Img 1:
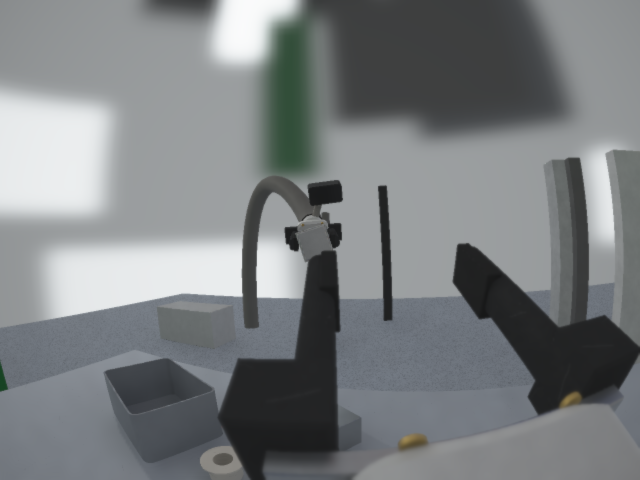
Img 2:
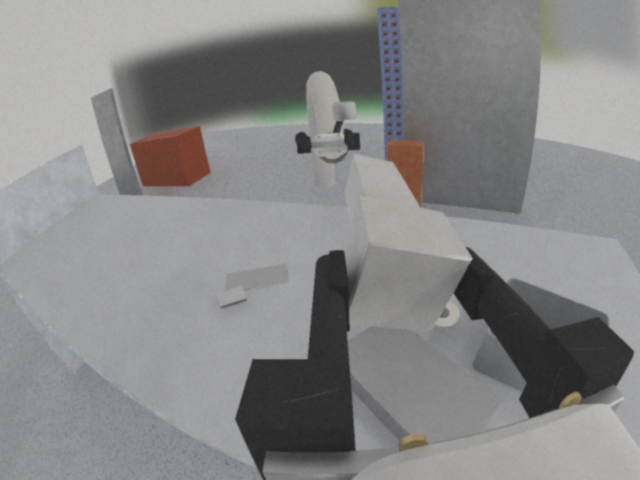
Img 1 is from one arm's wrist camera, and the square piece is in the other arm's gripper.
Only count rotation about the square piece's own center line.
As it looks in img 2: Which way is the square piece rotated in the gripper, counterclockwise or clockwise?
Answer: Clockwise

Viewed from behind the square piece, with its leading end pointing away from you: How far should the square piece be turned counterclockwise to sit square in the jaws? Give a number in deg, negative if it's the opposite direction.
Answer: 14
